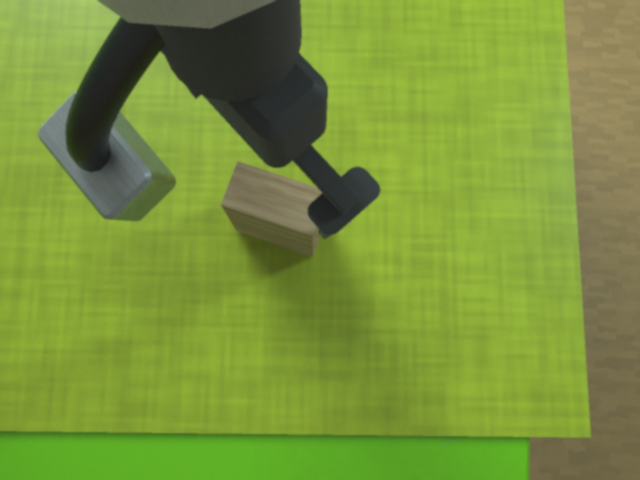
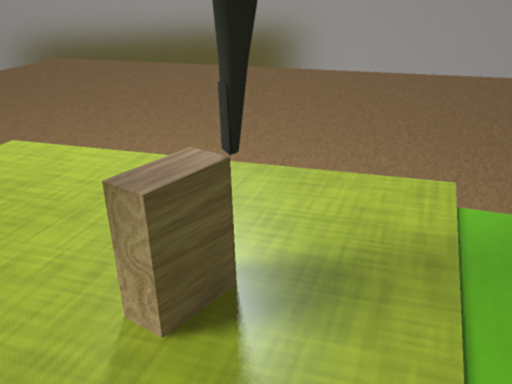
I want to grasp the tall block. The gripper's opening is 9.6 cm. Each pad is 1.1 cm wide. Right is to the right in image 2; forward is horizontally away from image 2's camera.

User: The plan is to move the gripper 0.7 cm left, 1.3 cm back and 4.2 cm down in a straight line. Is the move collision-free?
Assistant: No.
